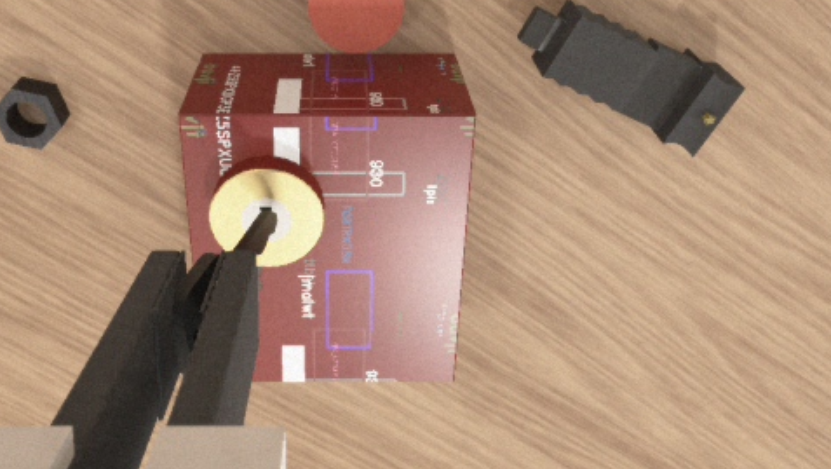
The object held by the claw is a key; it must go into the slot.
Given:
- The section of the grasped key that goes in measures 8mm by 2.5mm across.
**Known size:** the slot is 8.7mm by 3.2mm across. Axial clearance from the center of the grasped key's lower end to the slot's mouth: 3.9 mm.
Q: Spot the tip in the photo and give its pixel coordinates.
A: (272, 217)
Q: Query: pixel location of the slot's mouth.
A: (266, 220)
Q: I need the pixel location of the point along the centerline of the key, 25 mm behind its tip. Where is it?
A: (235, 270)
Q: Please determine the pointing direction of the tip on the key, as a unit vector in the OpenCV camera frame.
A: [0.30, -0.43, 0.85]
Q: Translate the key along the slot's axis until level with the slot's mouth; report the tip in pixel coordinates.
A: (273, 209)
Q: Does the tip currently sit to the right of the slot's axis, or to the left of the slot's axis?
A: Right
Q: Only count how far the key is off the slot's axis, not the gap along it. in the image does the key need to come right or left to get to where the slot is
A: left
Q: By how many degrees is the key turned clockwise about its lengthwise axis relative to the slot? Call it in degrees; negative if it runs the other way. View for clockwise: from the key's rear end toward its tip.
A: -6
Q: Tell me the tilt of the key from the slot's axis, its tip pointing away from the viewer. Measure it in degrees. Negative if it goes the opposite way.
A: -3
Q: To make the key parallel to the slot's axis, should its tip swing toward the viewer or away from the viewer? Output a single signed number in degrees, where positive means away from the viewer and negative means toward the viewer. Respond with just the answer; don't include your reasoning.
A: 3
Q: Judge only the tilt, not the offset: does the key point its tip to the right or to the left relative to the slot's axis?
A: Right
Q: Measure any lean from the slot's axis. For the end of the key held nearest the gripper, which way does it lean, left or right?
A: left
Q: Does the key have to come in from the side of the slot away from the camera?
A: No
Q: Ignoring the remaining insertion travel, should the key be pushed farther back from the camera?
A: Yes.
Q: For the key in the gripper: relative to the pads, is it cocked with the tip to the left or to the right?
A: Right
